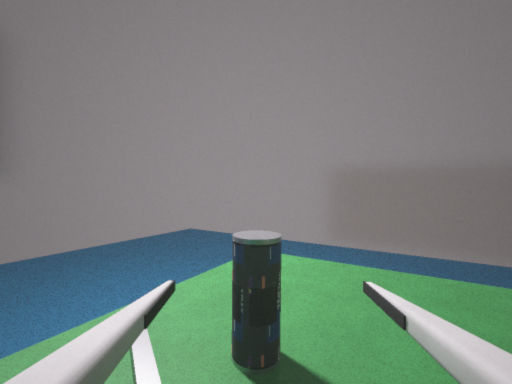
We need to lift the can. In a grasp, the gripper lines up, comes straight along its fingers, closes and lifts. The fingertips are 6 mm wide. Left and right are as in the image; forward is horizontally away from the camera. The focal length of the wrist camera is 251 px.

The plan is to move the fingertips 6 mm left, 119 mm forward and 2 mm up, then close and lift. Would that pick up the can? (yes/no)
yes

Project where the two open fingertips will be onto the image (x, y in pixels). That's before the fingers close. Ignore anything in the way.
[205, 239] and [309, 240]

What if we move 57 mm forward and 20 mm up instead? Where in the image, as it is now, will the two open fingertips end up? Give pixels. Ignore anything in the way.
[198, 232] and [333, 233]

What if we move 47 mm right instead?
[257, 286] and [443, 287]

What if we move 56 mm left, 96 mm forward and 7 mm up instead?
[148, 238] and [262, 239]
